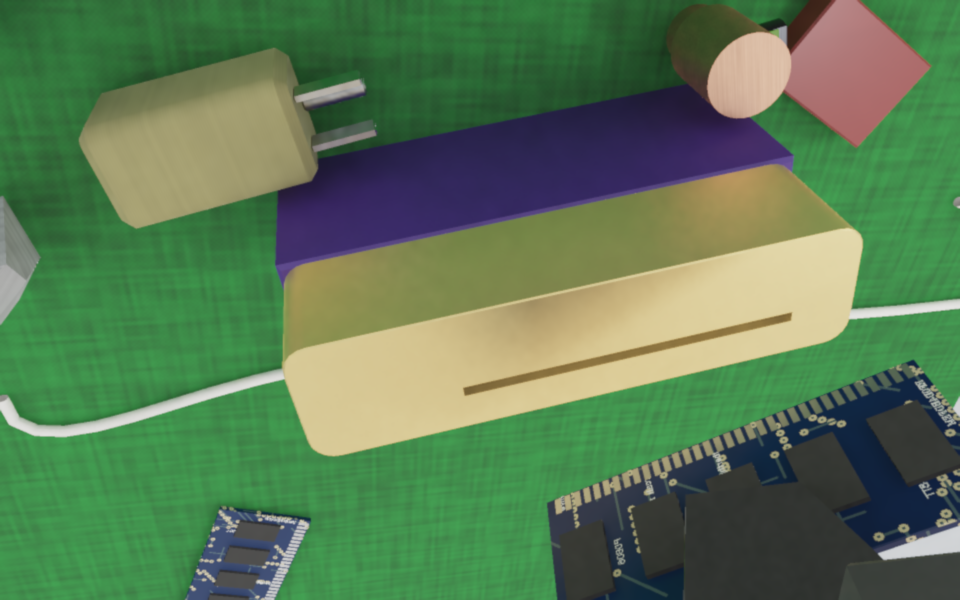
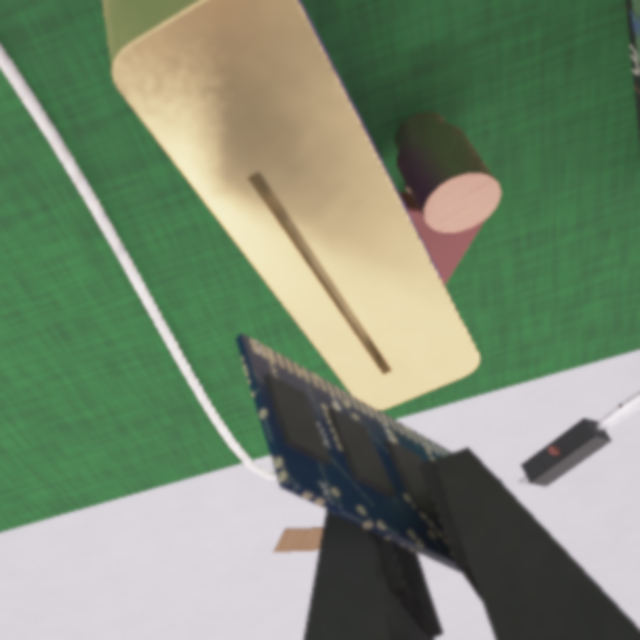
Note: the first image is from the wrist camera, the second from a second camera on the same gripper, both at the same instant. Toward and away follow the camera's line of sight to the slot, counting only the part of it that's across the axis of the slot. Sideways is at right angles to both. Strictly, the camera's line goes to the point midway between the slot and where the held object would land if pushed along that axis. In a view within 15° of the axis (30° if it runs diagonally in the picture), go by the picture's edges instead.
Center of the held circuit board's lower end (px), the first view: [721, 437]
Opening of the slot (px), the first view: [630, 353]
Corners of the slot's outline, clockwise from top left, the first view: [465, 386], [789, 312], [788, 321], [467, 395]
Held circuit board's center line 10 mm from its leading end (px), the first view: [736, 476]
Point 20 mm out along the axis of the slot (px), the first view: [666, 420]
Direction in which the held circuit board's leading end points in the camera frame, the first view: [-0.02, -0.52, 0.85]
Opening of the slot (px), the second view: [330, 287]
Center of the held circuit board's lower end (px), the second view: [380, 415]
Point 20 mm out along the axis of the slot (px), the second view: [358, 365]
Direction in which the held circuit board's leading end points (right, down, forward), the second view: [-0.11, -0.54, 0.83]
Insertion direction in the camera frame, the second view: [-0.12, -0.69, 0.71]
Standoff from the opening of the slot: 26.3 mm
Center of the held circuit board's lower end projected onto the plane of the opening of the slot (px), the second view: [341, 310]
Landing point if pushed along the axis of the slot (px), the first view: [667, 347]

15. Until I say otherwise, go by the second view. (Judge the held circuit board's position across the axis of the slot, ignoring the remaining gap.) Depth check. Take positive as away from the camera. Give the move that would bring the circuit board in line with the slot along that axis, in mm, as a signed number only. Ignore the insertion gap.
-8.0

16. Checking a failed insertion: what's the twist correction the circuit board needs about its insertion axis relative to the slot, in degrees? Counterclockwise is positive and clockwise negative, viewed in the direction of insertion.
-20°

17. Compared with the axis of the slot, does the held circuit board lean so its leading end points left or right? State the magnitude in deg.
Left, 4°

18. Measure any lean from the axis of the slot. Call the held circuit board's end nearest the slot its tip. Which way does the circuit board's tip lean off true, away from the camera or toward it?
Away

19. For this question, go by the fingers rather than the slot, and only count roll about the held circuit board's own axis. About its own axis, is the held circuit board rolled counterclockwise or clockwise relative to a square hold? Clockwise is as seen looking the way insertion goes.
Counterclockwise
